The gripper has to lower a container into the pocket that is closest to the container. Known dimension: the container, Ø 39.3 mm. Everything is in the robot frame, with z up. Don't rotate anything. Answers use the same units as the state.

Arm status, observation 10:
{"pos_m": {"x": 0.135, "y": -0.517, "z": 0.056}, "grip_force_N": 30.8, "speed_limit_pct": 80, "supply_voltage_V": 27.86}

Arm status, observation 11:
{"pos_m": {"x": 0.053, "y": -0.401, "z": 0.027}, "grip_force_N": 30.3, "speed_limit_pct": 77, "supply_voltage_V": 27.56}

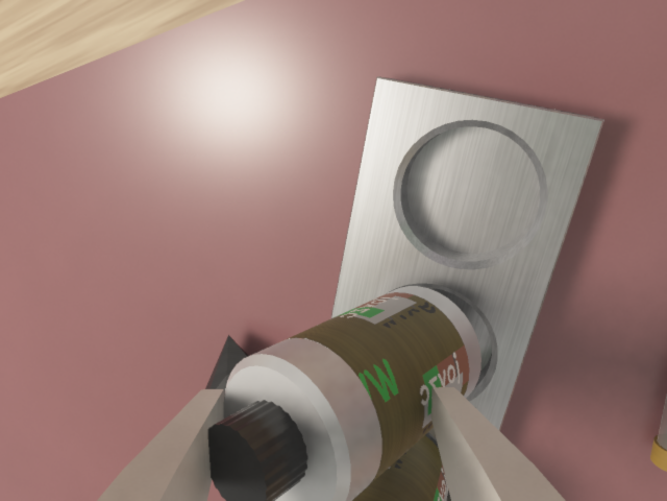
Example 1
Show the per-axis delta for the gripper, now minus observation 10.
{"x": -0.082, "y": 0.116, "z": -0.029}
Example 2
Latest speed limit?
77%
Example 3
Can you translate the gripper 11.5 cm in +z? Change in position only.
{"x": 0.000, "y": 0.000, "z": 0.115}
